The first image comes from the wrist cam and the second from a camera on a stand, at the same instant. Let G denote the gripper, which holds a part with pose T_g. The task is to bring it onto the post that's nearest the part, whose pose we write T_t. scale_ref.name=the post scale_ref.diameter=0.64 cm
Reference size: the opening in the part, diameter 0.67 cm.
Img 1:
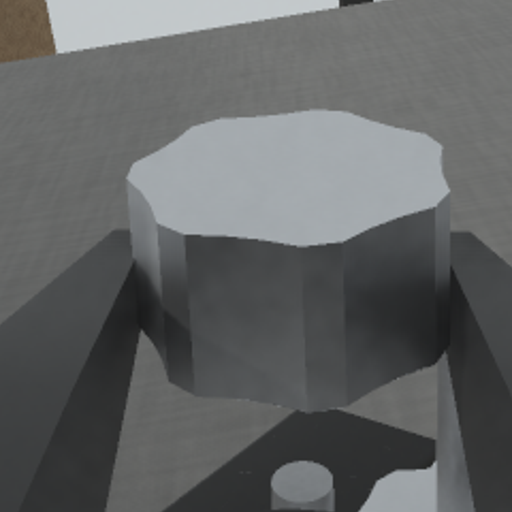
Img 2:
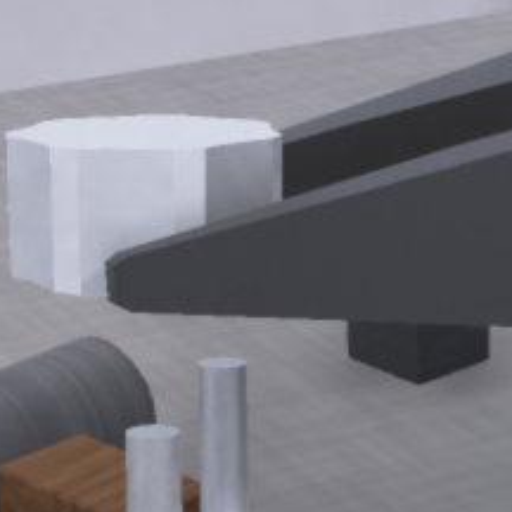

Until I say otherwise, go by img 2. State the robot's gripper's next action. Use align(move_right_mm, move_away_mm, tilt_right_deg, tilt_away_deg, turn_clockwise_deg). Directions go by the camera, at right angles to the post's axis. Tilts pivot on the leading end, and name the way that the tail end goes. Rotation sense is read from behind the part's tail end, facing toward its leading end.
align(0.1, 0.0, 0, 0, 0)
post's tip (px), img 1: [302, 481]
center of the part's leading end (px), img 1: [296, 318]
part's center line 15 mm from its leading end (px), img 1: [291, 178]
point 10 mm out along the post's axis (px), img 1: [299, 396]
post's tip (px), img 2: [152, 431]
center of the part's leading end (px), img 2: [148, 272]
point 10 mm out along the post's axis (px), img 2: [150, 347]
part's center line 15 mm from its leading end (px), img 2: [145, 140]
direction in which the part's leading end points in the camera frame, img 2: [0.00, 0.97, 0.24]
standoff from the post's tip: 0.0188 m
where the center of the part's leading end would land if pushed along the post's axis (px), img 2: [152, 431]
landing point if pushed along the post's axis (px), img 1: [302, 480]
